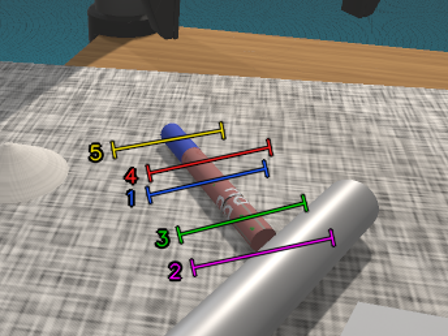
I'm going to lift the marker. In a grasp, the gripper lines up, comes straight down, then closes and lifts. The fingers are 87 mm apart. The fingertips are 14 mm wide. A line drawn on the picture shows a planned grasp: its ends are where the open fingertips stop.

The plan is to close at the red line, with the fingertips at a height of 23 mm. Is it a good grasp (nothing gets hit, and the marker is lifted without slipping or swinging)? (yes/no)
no
